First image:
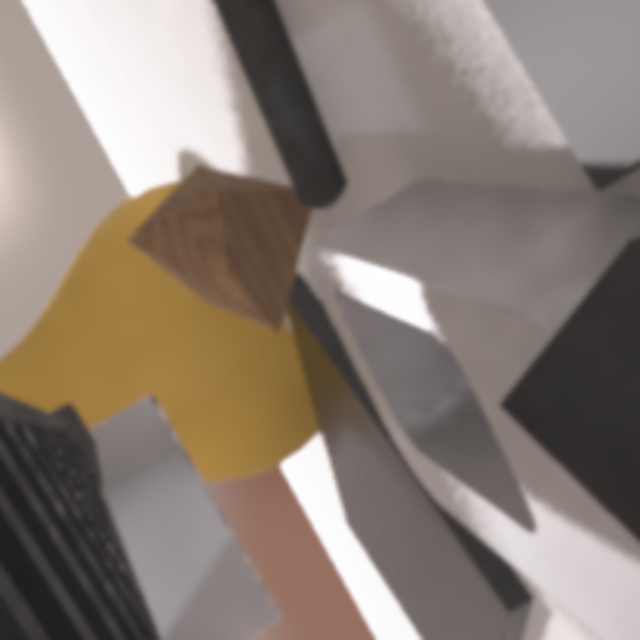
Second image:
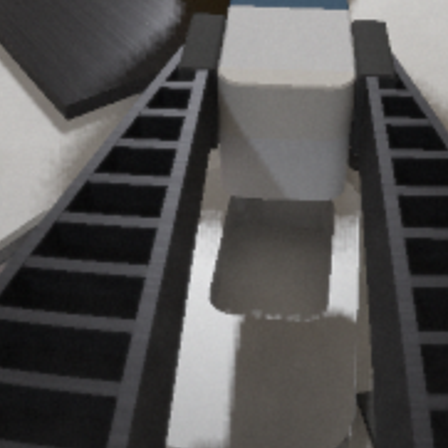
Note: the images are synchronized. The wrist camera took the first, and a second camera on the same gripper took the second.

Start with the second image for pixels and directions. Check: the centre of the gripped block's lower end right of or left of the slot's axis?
right
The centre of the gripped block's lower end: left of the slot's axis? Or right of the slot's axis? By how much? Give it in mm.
1.1 mm right
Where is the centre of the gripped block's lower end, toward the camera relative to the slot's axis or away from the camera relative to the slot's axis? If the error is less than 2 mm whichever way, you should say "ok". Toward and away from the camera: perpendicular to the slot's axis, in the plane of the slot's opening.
away
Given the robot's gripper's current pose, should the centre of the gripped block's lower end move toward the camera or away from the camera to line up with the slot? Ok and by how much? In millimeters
6.4 mm toward
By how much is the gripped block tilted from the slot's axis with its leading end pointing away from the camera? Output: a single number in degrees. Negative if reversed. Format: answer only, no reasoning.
0
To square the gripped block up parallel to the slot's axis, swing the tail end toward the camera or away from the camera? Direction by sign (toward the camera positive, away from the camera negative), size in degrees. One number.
0
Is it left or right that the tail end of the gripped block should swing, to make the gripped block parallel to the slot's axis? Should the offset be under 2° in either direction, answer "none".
none
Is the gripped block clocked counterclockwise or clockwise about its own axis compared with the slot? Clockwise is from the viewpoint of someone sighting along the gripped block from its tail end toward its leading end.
counterclockwise
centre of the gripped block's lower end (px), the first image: (211, 494)
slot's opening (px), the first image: (424, 400)
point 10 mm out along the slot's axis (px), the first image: (353, 440)
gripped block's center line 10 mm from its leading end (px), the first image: (147, 531)
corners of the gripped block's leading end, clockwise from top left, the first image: (150, 390), (186, 451), (289, 627), (230, 526)
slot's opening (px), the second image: (275, 248)
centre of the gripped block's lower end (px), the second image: (284, 137)
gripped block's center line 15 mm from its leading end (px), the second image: (286, 81)
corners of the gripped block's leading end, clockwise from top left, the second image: (236, 84), (337, 88), (343, 201), (220, 196)
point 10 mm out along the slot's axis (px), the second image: (276, 218)
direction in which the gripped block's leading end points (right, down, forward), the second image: [-0.02, 0.85, 0.53]
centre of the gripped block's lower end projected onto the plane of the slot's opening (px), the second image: (281, 230)
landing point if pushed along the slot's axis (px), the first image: (403, 384)
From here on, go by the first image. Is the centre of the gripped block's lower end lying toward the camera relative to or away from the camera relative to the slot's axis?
away
